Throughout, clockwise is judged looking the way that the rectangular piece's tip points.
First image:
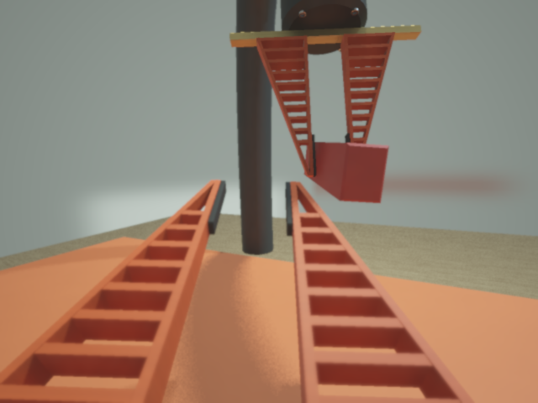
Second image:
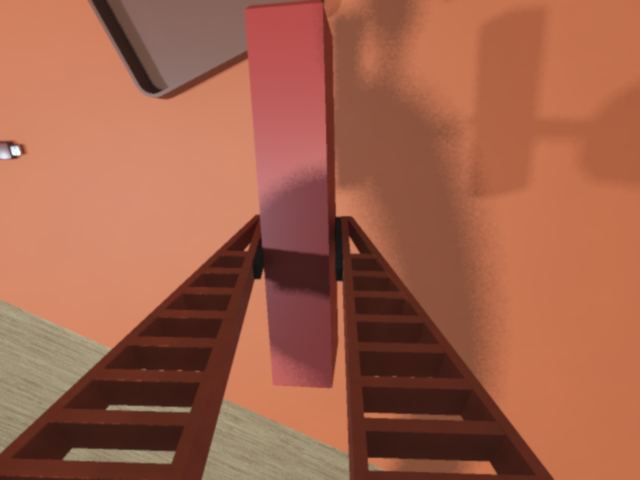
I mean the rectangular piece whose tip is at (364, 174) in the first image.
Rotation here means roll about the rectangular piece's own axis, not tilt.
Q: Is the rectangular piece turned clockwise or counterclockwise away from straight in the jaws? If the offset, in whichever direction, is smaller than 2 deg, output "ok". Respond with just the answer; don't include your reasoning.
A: Counterclockwise
